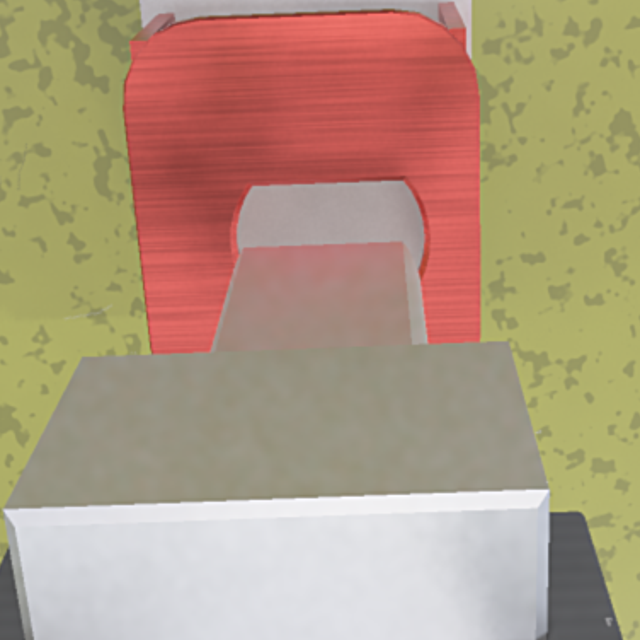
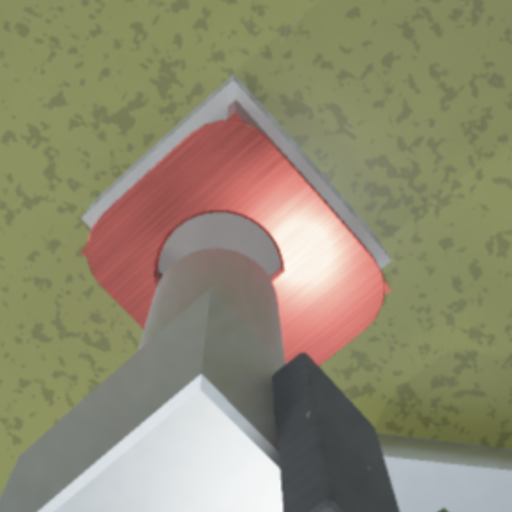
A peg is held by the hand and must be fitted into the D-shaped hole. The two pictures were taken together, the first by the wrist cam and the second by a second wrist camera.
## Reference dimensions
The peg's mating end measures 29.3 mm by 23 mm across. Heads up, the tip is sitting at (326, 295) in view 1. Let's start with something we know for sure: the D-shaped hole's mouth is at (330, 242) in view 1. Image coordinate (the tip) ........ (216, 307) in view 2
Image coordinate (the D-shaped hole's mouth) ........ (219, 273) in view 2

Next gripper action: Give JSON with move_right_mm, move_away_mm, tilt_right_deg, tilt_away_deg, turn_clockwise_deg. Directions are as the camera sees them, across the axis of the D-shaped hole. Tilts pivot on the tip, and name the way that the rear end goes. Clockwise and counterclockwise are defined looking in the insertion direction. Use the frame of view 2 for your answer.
{"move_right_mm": 0.1, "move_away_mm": 0.1, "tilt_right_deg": 0, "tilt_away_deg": 0, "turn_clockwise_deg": 0}

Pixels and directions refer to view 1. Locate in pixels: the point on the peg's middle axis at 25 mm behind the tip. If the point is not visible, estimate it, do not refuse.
(321, 353)

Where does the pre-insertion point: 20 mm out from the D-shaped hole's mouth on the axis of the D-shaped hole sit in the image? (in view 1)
(327, 277)

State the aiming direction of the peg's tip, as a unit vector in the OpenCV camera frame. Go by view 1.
[-0.01, -0.42, 0.91]

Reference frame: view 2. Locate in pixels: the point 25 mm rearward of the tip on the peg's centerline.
(212, 346)

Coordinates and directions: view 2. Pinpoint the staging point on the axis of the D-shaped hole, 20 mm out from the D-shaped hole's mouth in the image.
(217, 297)

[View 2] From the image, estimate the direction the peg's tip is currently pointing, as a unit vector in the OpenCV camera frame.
[0.00, -0.42, 0.91]

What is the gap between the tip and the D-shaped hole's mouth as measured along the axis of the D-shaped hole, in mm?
28.3

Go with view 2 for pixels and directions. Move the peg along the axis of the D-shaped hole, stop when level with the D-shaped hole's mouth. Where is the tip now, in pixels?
(218, 273)

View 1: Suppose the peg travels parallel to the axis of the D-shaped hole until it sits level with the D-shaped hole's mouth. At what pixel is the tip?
(330, 243)
